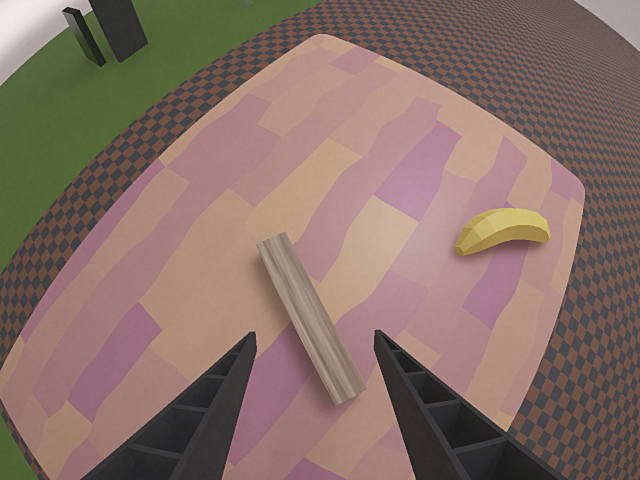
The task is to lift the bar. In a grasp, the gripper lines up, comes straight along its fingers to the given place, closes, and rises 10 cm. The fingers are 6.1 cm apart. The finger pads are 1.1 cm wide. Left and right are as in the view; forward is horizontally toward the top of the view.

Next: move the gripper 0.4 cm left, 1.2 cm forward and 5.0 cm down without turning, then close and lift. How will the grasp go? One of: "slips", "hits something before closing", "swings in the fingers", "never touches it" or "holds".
slips

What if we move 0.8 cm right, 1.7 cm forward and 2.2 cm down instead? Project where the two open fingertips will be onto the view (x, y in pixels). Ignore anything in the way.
(278, 316) and (379, 313)

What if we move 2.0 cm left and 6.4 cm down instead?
(245, 346) and (329, 346)

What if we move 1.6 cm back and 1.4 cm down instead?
(260, 371) and (370, 369)

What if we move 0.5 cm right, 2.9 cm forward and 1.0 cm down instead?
(270, 292) and (377, 290)
